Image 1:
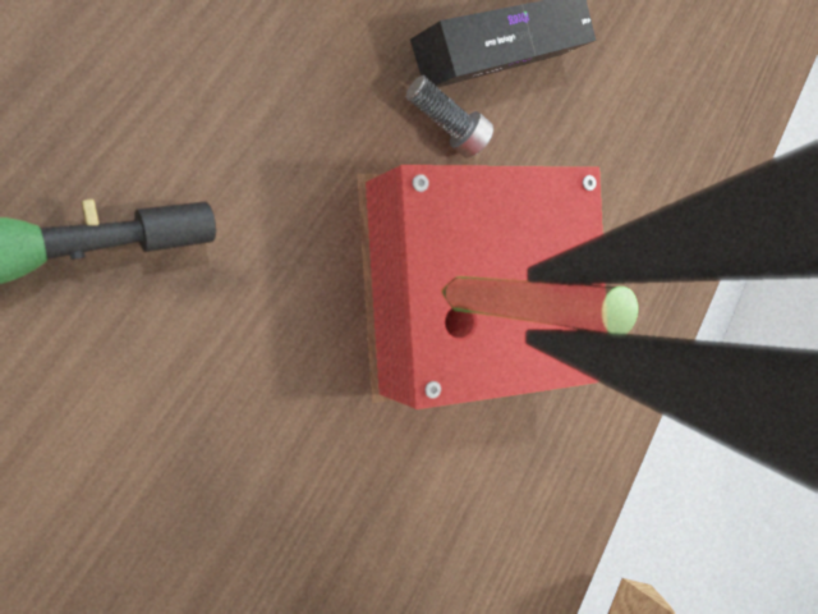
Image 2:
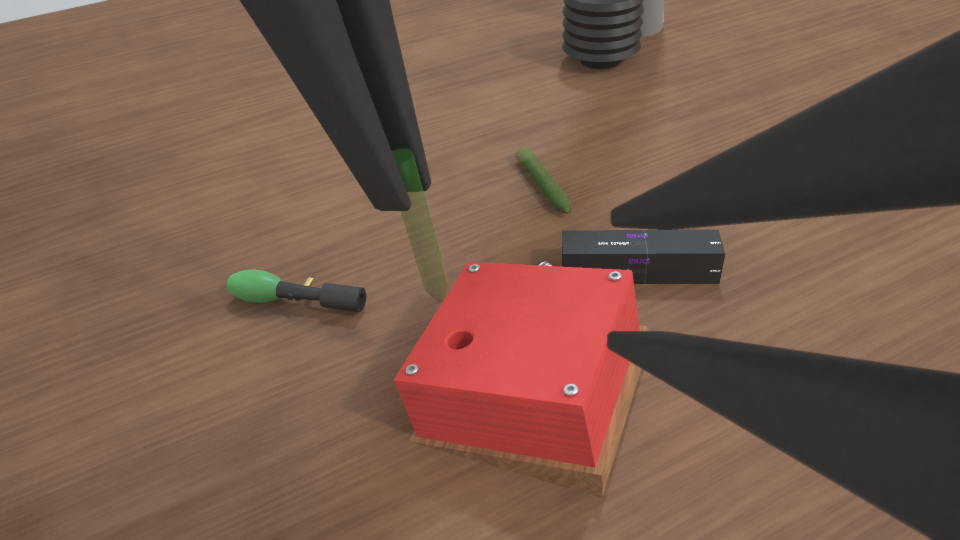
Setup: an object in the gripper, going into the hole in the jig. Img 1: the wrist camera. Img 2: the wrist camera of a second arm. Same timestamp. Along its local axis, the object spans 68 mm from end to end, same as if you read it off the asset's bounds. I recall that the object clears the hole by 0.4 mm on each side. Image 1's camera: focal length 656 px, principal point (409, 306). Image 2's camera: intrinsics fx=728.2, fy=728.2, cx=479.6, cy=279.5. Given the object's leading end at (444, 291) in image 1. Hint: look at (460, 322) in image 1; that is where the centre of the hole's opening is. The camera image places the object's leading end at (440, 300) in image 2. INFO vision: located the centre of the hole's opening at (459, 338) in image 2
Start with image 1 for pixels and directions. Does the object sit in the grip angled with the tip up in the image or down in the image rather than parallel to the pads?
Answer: Up

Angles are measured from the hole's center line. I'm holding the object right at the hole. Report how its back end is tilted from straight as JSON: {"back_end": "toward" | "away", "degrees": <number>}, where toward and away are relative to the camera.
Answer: {"back_end": "away", "degrees": 5.3}

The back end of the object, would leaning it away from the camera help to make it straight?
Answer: No

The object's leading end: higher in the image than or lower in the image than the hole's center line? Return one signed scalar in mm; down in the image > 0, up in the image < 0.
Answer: -8.9

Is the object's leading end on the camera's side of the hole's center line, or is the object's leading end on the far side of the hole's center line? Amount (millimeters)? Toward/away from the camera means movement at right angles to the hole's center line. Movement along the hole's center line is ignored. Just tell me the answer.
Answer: 10.9 mm to the camera's side

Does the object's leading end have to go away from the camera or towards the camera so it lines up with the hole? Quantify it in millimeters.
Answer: 10.9 mm away

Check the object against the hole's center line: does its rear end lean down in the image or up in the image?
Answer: Down
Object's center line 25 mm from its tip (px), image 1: (494, 297)
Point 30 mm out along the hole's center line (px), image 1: (512, 326)
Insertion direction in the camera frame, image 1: [-0.39, -0.02, 0.92]
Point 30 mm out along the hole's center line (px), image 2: (439, 278)
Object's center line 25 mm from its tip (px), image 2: (426, 252)
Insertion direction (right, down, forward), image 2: [0.23, 0.78, 0.58]
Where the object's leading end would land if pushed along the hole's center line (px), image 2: (447, 319)
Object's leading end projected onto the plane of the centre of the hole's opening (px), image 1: (429, 291)

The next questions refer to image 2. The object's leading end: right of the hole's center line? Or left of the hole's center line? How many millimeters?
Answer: 2.2 mm left
